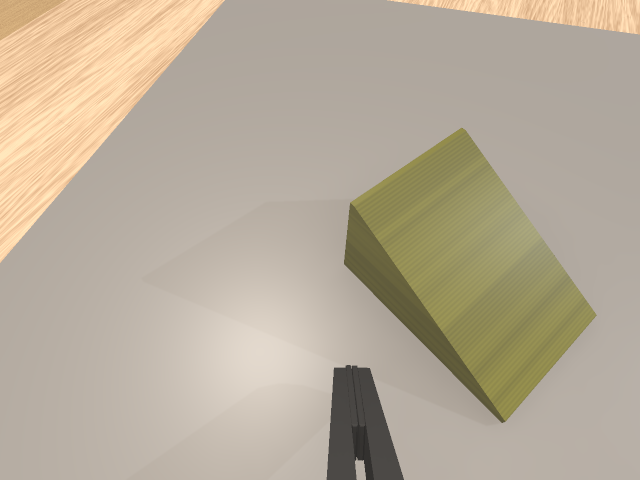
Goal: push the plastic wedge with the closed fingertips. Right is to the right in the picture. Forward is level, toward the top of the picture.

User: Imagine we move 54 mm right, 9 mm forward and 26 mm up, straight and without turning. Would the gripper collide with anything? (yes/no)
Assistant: no

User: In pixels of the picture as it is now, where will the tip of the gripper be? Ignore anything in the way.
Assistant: [540, 325]

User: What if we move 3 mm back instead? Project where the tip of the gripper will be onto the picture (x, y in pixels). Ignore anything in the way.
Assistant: [351, 388]

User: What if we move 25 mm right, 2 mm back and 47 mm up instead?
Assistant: [474, 339]
